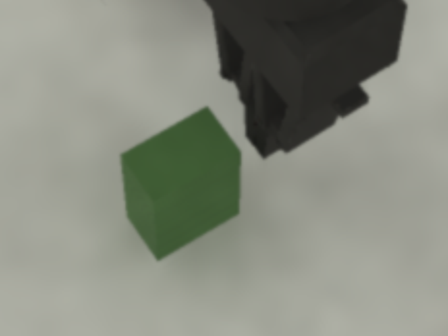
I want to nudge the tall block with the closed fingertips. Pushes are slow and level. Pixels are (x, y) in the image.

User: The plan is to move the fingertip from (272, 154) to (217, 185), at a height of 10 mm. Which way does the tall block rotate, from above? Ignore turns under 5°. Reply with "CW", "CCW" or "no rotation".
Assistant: no rotation

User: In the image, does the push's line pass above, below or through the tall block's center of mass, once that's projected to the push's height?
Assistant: Through it

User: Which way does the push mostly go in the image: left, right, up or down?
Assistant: left
